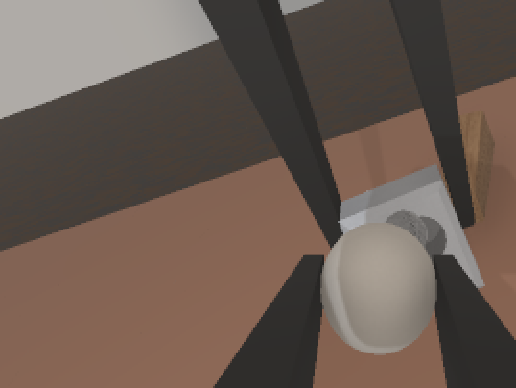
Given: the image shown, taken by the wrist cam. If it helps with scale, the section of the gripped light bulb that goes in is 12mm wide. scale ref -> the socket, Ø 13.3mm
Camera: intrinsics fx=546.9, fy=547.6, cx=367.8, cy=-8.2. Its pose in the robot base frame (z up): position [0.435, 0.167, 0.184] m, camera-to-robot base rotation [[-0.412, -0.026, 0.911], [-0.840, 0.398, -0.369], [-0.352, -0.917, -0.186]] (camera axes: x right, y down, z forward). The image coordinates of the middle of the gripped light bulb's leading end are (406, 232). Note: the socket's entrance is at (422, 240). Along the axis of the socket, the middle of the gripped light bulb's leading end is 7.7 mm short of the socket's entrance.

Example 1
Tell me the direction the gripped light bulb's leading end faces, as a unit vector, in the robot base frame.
[0.75, -0.60, -0.28]

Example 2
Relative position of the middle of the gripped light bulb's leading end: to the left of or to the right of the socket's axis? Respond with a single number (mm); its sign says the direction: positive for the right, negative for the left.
-3.9

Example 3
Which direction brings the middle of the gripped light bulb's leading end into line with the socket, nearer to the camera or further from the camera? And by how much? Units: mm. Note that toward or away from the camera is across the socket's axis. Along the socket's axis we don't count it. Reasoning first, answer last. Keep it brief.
Leading end at (406, 232), socket at (422, 240)
Gap along the axis ≈ 7.7 mm
Pushed straight in, it lands at (404, 219)
Its miss has a component of 23.1 px nearer to the camera
Scale that way ≈ 3.62 px/mm
Offset = 23.1 / 3.62 = 6.4 mm
Final answer: 6.4 mm further

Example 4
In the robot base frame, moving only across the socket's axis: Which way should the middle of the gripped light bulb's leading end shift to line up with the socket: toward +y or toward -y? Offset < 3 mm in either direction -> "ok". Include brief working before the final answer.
Move to the right ≈ 3.9 mm, along [-0.41, -0.89, -0.19]
Move further from the camera ≈ 6.4 mm, along [-0.09, 0.25, -0.96]
y: 3.9 × -0.89 + 6.4 × 0.25 = -1.9 mm
Final answer: ok

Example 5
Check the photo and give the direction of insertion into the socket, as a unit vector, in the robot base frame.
[0.91, -0.38, -0.19]

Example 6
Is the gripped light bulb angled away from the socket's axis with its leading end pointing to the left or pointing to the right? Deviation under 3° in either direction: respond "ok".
Right

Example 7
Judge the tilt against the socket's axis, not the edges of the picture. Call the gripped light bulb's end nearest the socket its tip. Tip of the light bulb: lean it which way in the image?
Left
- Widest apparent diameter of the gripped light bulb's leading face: 46 px
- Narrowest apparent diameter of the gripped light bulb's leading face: 40 px
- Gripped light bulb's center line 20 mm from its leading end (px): (386, 269)
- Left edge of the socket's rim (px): (398, 244)
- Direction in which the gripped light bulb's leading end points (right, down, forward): [0.29, 0.00, 0.96]
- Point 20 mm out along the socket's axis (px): (429, 278)
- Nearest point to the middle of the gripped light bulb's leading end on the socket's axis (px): (425, 253)
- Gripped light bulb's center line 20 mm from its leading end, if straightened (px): (411, 271)
